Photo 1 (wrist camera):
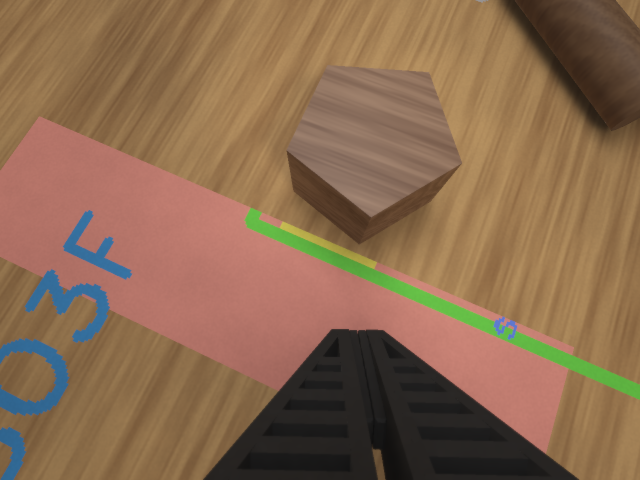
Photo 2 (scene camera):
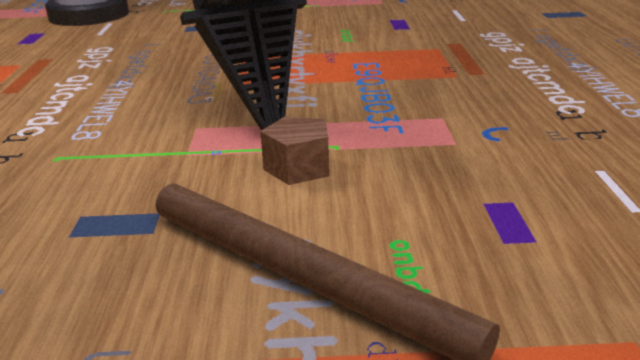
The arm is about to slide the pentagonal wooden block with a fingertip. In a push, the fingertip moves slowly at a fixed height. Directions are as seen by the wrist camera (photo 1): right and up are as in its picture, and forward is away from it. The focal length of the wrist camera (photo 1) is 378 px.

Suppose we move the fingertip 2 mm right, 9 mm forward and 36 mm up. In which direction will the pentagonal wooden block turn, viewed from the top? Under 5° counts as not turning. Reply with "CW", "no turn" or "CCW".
no turn

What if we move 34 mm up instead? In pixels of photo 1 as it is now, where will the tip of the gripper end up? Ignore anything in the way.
(357, 209)

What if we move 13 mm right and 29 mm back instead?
(444, 382)
